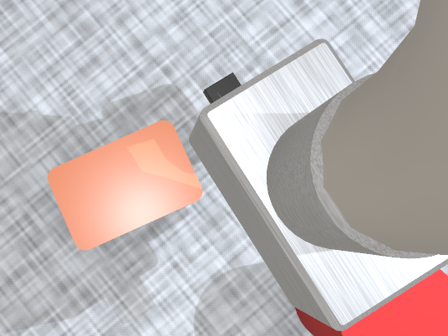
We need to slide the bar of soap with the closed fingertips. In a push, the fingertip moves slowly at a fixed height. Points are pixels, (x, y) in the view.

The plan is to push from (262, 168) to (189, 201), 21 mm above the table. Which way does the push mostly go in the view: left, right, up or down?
left

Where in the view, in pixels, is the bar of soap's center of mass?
(125, 186)

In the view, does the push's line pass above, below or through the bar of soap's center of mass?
Below it

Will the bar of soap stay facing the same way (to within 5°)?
No.
